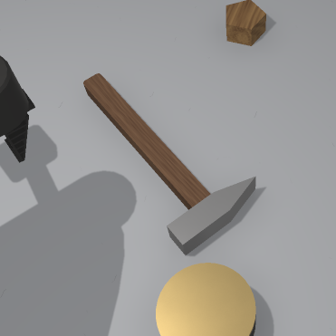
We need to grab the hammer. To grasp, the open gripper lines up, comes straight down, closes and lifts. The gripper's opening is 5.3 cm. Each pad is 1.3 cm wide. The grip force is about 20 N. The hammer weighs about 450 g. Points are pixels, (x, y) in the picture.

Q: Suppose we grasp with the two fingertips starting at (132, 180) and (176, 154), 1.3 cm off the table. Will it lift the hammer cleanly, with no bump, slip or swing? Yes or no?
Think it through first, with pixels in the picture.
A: Way in: clear.
The fingers overlap it by 0.6 cm from their tips.
Width at the pads: 2.5 cm
Once gripped, the pads press on it about 10° from head-on.
Weight: about 450 g
Center of mass: (200, 206), 6.6 cm horizontally from the middle of where it's gripped
That's more twist than the pads can resist.
Answer: No
